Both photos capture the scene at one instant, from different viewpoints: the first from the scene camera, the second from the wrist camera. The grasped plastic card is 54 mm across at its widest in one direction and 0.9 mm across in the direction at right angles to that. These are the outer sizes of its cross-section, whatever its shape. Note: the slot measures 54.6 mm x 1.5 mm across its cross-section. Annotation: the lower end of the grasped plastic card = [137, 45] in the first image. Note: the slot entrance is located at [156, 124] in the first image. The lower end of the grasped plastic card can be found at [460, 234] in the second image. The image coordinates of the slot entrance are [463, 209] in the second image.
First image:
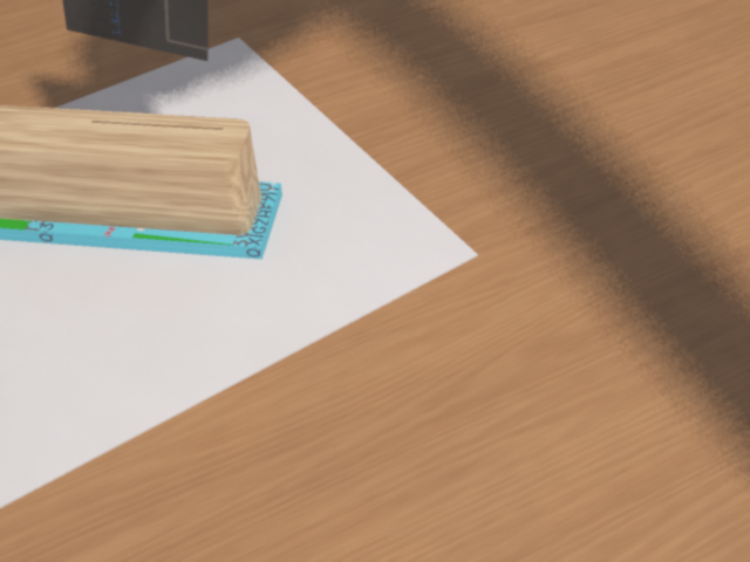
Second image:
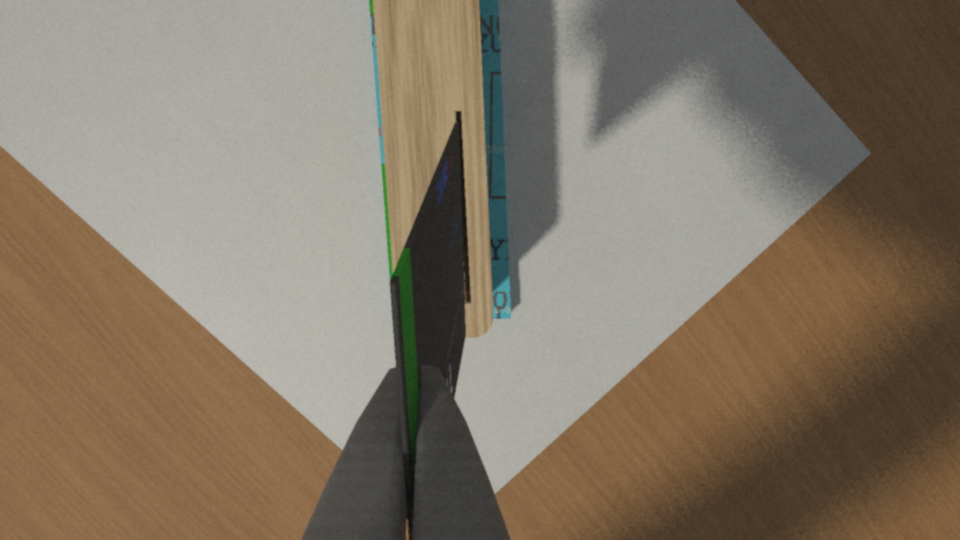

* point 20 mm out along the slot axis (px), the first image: [146, 82]
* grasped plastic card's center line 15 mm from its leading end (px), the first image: [134, 12]
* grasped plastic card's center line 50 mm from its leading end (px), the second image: [435, 334]
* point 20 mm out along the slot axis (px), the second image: [461, 221]
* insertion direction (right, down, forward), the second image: [0.00, -0.23, 0.97]
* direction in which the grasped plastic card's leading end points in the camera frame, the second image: [0.07, -0.41, 0.91]
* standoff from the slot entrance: 36.6 mm
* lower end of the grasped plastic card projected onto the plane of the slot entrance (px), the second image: [464, 209]
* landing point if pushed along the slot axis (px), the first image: [156, 124]

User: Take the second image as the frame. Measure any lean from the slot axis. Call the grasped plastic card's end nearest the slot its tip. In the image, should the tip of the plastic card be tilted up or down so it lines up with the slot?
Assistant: down

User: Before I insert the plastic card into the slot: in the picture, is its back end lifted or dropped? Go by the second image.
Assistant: Dropped

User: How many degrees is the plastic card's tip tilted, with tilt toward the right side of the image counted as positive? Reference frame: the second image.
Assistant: 4°

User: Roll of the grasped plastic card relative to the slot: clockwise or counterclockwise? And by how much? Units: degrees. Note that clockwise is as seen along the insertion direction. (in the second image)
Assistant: clockwise, 2 degrees

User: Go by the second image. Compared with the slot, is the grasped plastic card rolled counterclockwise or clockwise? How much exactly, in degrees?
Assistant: clockwise, 2 degrees
